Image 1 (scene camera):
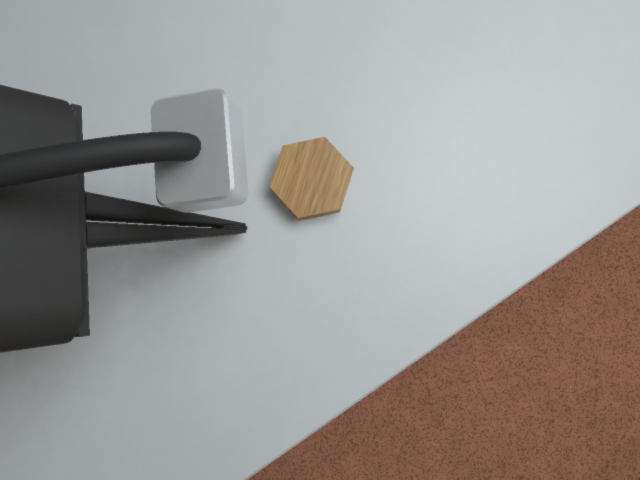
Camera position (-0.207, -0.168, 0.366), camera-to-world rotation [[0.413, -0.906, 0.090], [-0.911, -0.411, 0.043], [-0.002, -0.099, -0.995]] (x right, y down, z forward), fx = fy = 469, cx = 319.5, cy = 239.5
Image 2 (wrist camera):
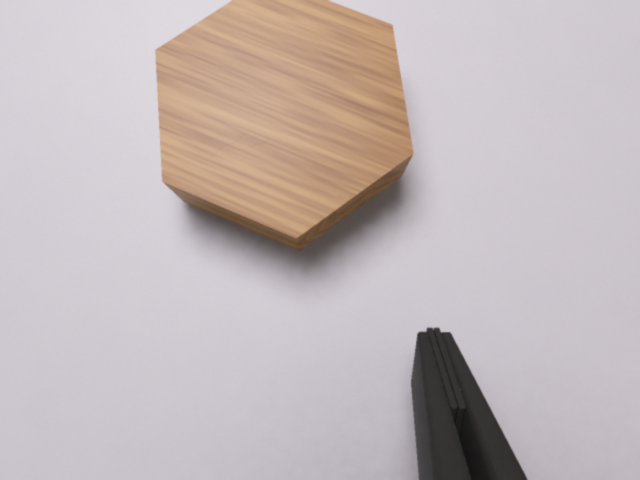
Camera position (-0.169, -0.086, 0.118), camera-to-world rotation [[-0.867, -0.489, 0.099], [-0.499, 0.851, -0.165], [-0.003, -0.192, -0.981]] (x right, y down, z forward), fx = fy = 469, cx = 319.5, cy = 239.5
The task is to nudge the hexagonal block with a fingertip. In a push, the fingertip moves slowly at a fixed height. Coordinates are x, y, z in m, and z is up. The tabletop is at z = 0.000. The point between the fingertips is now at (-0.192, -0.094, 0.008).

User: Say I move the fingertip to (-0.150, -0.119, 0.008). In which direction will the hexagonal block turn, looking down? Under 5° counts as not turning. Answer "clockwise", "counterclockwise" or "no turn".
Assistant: no turn

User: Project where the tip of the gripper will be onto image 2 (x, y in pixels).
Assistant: (320, 175)

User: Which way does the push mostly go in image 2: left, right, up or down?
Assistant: up

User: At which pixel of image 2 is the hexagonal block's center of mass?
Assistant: (284, 116)
